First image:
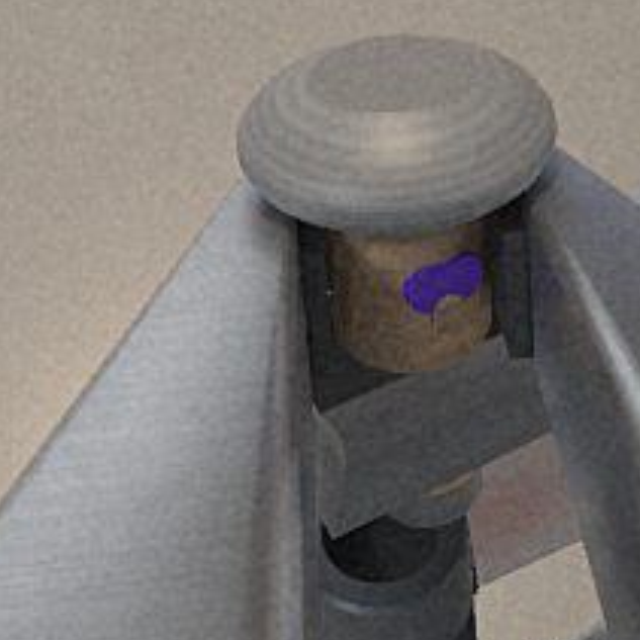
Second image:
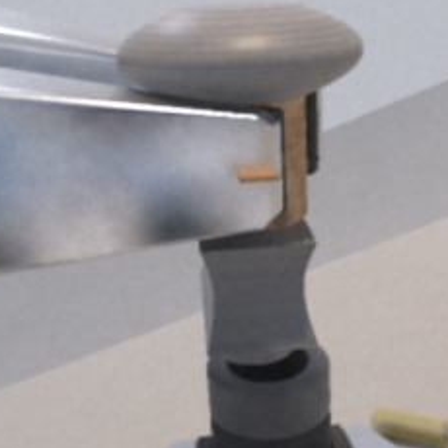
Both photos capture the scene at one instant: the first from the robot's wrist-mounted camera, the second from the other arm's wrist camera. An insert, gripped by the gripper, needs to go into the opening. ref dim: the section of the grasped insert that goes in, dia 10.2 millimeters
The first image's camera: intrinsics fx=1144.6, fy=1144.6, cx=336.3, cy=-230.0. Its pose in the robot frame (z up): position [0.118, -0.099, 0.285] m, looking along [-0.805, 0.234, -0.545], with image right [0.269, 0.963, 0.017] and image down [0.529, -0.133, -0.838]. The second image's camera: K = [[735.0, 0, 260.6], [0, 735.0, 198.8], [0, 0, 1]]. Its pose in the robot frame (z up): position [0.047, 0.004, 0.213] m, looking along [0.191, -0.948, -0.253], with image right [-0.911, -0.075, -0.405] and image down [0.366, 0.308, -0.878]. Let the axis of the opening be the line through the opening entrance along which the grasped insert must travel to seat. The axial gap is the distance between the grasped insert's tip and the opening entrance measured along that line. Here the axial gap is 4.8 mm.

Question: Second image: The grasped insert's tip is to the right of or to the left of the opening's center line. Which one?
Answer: left

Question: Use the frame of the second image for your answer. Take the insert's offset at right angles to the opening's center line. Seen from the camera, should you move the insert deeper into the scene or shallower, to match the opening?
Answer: Deeper

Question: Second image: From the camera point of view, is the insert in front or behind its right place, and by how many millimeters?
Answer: In front, 4.2 mm
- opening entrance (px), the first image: [380, 529]
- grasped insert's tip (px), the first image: [426, 481]
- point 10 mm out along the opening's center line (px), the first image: [371, 435]
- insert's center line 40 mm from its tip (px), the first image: [390, 72]
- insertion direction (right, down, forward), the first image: [0.08, 0.97, 0.21]
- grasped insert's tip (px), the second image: [254, 344]
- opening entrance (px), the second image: [267, 360]
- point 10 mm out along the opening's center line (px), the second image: [264, 289]
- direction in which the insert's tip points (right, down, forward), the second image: [0.04, 0.95, 0.30]
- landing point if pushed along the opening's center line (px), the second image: [256, 378]
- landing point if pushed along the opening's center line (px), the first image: [429, 525]
